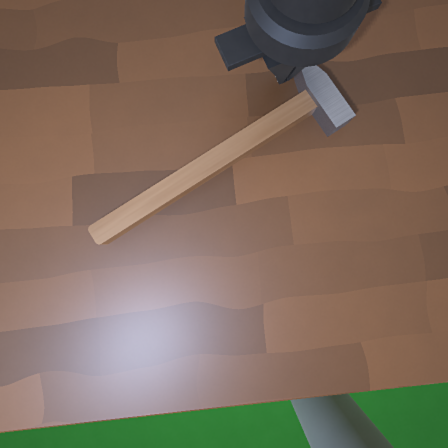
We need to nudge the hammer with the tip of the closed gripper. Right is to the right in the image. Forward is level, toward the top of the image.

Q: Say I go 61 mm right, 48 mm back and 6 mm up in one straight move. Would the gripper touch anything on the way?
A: Yes.
